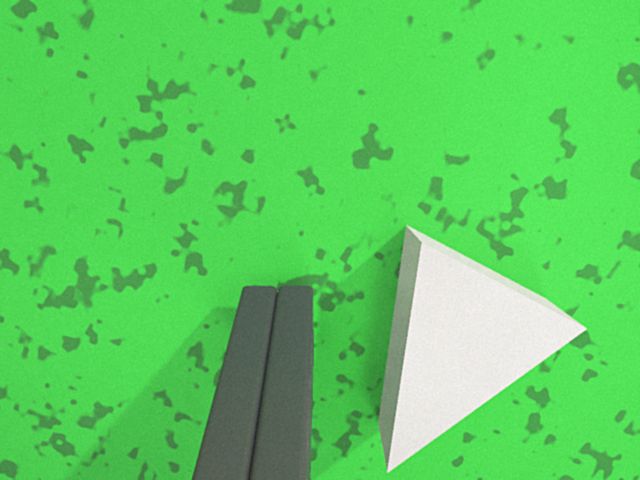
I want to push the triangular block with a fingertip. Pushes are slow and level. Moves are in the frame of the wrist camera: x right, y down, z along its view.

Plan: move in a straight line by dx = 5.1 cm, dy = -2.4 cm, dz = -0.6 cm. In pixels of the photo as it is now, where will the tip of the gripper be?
[519, 212]

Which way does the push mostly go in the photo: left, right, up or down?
right

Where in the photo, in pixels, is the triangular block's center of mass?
[452, 334]

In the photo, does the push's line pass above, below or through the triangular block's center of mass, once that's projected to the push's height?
Above it

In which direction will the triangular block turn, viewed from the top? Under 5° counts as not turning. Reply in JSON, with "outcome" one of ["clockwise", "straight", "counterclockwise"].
{"outcome": "clockwise"}

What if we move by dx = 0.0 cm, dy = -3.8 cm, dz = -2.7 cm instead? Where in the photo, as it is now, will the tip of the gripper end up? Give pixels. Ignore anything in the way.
[265, 121]
